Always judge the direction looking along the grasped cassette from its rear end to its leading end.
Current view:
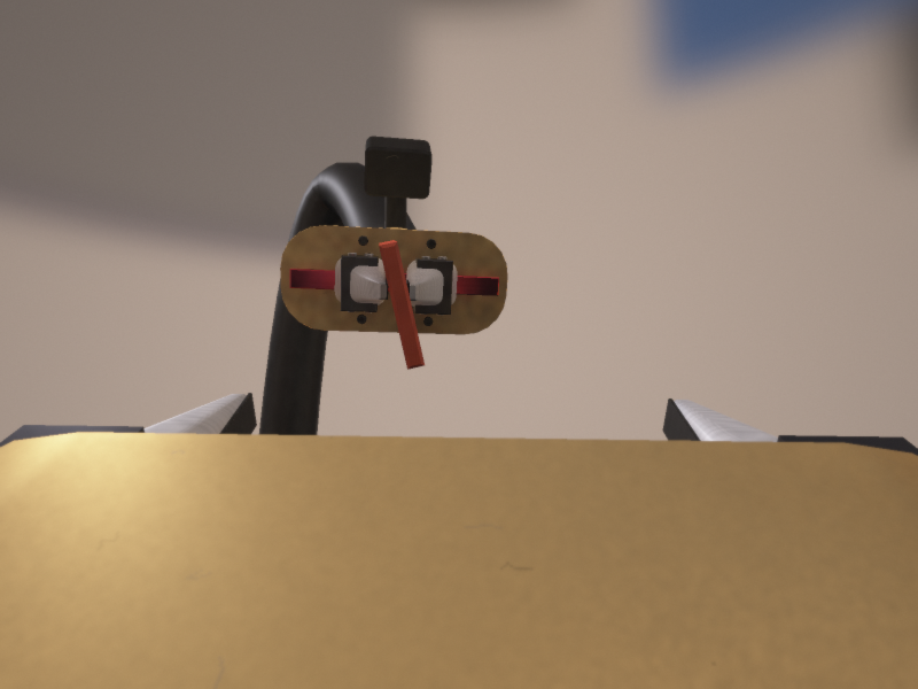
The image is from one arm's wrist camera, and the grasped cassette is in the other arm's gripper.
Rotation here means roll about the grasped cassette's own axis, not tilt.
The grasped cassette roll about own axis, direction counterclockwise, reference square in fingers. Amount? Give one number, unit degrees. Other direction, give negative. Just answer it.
-15
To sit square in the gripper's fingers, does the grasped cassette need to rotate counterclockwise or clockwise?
Counterclockwise
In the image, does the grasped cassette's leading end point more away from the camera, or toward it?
Toward
